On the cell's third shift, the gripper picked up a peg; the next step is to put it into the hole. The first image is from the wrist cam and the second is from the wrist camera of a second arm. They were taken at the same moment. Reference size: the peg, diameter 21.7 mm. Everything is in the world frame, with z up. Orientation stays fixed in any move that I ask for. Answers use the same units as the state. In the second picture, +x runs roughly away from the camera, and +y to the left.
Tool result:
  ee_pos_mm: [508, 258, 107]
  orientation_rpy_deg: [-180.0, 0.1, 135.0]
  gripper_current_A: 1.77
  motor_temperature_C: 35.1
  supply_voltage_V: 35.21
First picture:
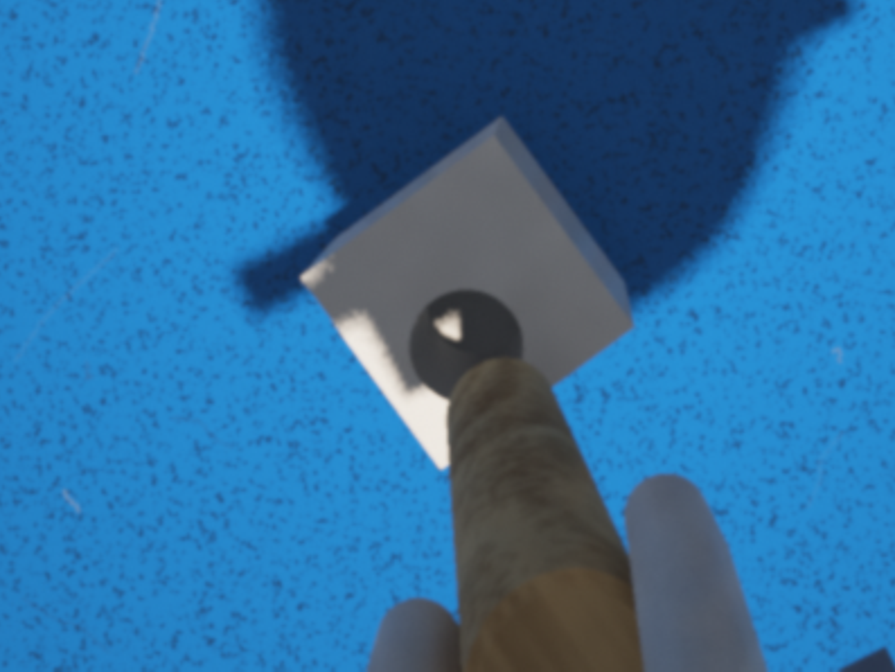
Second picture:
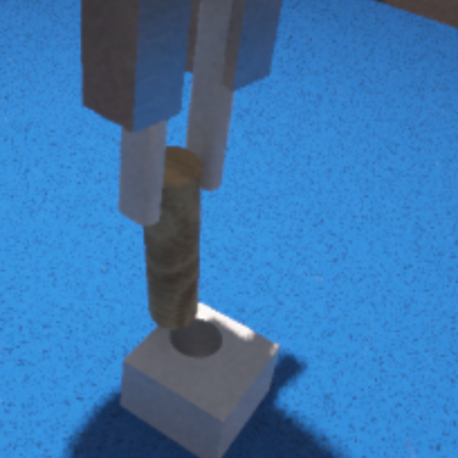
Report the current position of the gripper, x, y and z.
[508, 258, 107]
